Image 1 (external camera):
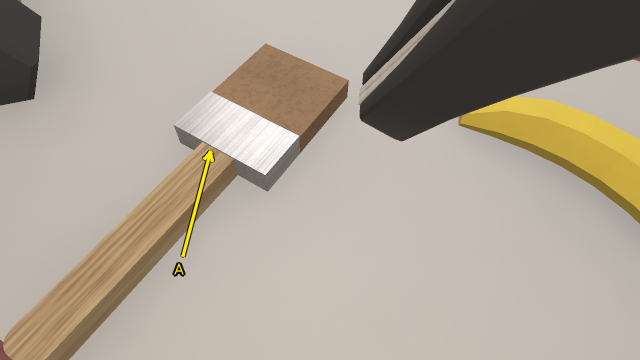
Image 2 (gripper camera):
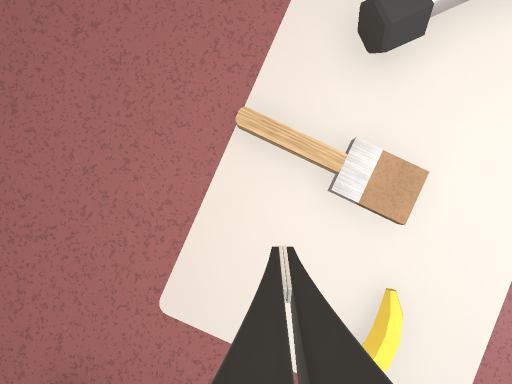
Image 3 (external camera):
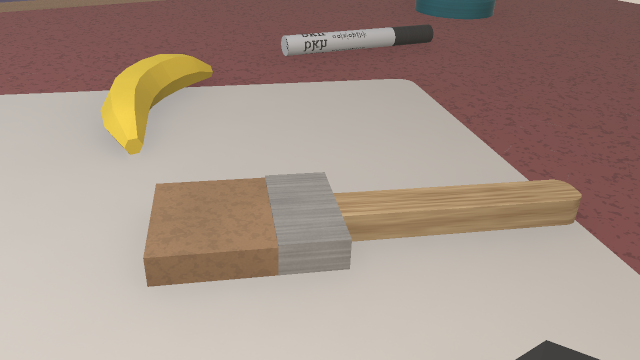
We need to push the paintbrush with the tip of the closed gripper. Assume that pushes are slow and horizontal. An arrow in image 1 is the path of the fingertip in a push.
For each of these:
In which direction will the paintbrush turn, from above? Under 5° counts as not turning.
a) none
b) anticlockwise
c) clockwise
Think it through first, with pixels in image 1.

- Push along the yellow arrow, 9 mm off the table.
Center of mass: [224, 154]
Path: [183, 255] to [210, 152]
Looking along the push, its line passes 6 mm left of the center of mass.
Pushing on the left turns it clockwise.
Answer: c
